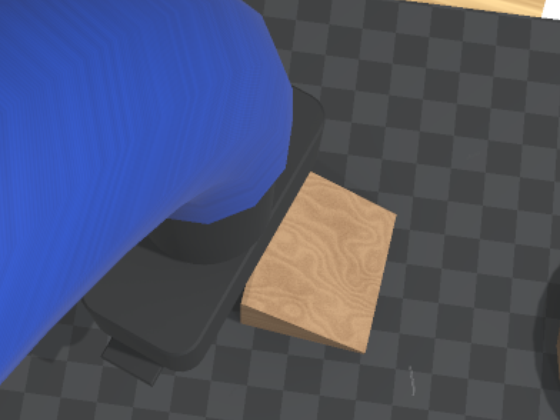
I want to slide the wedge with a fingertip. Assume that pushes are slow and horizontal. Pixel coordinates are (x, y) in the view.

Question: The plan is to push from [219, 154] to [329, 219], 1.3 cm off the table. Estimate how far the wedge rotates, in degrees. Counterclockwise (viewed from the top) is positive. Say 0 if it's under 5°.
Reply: -27

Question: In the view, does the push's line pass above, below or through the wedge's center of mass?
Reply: Above it

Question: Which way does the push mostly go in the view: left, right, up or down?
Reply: right
